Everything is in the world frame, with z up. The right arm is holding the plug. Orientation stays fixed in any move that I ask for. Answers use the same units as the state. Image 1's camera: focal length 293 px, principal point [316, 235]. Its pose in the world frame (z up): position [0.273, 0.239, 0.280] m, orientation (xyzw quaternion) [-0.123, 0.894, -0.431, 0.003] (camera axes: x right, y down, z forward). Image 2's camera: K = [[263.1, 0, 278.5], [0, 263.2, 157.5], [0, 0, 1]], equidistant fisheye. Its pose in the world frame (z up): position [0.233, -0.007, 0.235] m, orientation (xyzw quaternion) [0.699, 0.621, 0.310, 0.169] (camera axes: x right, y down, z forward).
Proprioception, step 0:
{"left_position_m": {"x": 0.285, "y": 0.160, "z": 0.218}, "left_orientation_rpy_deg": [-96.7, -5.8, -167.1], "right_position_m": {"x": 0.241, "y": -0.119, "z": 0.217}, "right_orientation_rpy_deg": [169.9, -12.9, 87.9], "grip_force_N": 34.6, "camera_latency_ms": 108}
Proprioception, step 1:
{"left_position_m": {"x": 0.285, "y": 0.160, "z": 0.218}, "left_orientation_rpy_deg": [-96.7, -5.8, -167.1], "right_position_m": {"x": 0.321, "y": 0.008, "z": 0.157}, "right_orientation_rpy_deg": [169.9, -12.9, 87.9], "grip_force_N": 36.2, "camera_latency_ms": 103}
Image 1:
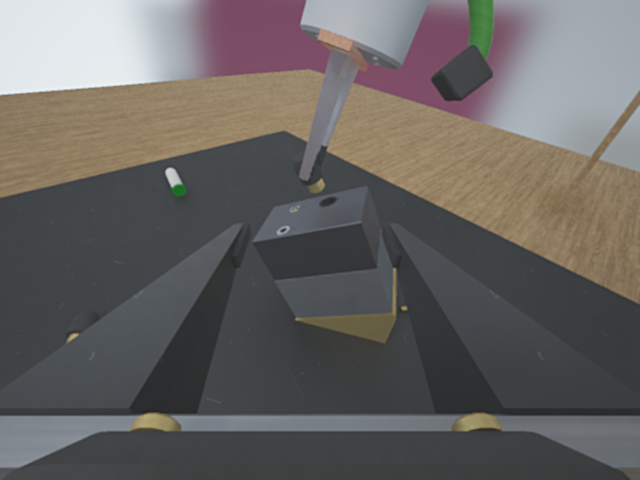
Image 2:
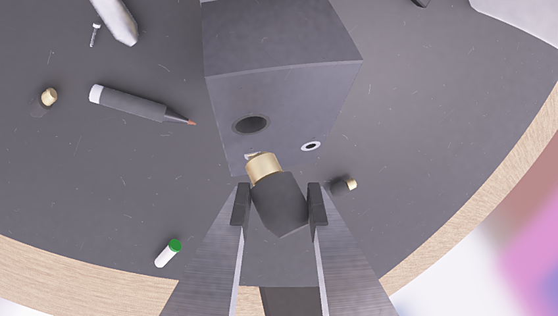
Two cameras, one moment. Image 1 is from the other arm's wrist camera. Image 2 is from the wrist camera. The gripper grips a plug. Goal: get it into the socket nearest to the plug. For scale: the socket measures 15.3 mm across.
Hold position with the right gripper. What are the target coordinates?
{"x": 0.321, "y": 0.008, "z": 0.157}
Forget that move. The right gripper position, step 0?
{"x": 0.241, "y": -0.119, "z": 0.217}
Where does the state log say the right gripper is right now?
{"x": 0.321, "y": 0.008, "z": 0.157}
